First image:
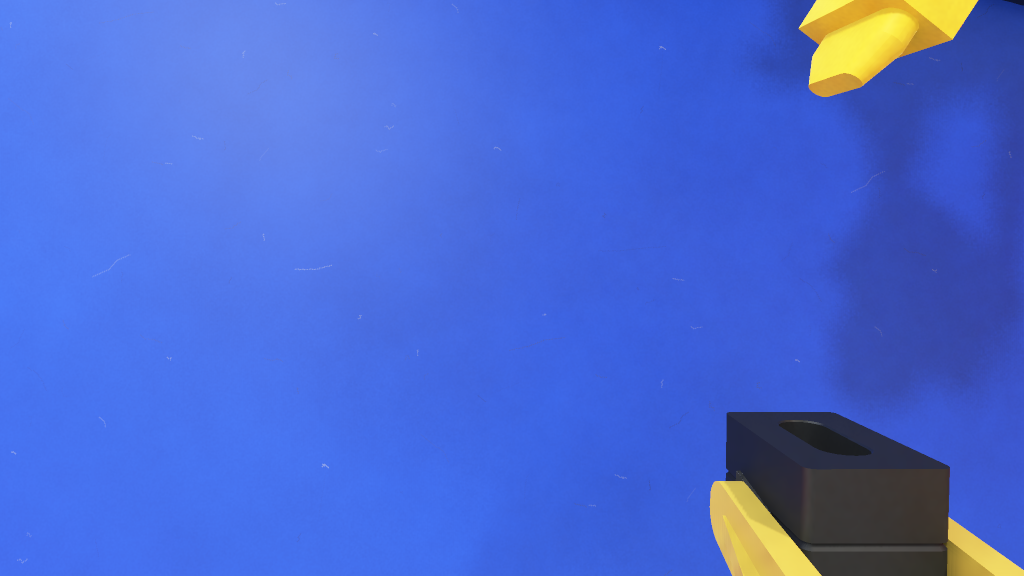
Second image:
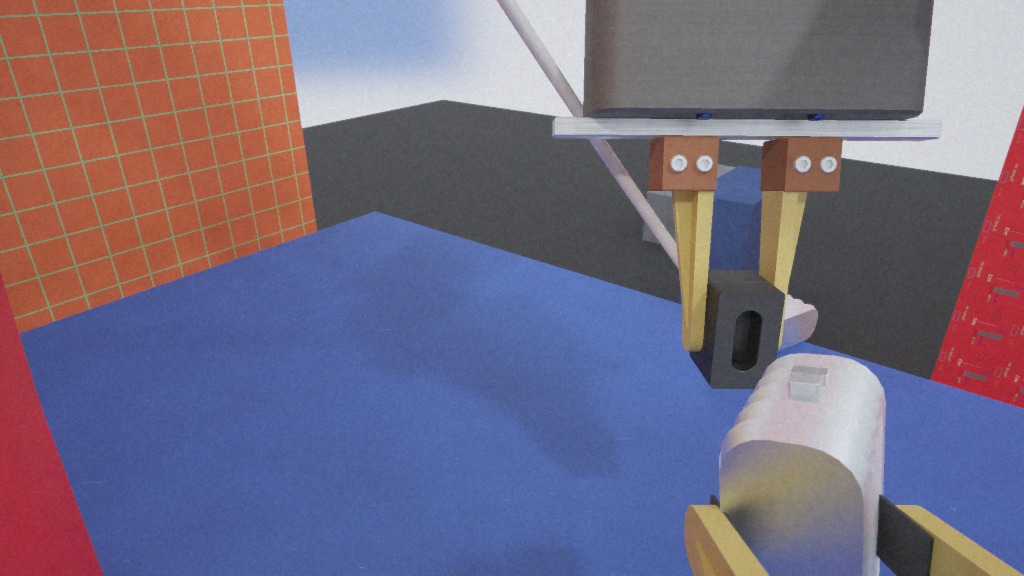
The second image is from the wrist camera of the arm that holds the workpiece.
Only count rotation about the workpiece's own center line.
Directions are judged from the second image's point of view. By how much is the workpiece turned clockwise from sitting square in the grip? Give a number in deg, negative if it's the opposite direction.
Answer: -7
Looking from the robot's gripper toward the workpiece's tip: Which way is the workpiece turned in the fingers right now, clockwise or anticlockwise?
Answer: anticlockwise
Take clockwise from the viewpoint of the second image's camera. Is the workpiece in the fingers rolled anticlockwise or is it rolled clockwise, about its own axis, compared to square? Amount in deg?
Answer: 7 deg anticlockwise
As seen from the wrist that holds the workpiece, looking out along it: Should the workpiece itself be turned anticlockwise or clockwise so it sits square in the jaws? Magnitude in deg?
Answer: 7 deg clockwise
